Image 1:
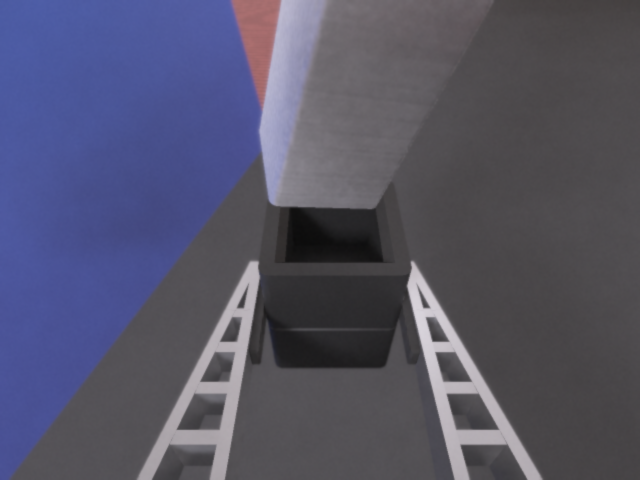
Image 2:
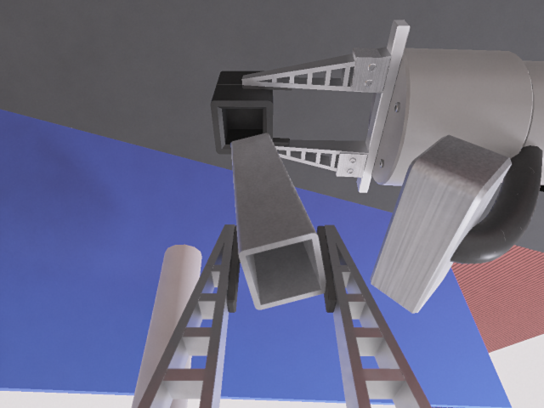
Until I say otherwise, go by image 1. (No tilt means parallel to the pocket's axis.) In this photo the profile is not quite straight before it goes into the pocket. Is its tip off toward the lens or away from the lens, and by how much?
Away from the lens, 7.2°
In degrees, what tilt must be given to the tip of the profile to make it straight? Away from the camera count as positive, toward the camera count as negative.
-7.2°
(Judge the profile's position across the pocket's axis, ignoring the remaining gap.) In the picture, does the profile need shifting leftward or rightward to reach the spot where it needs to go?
It needs shifting rightward.
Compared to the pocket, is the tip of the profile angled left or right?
Left.
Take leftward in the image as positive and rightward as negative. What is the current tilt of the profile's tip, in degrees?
14.9°
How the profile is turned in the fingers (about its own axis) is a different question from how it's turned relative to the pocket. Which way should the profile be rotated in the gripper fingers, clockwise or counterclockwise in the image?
Clockwise
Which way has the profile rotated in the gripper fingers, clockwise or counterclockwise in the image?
Counterclockwise
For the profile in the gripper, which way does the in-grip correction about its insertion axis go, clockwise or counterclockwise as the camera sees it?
clockwise
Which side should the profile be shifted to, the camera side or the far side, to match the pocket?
The far side, 6.9 mm.
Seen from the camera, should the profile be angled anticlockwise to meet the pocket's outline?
No
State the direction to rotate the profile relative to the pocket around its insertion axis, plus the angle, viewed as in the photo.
clockwise, 11.6°
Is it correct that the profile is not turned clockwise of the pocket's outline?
Yes
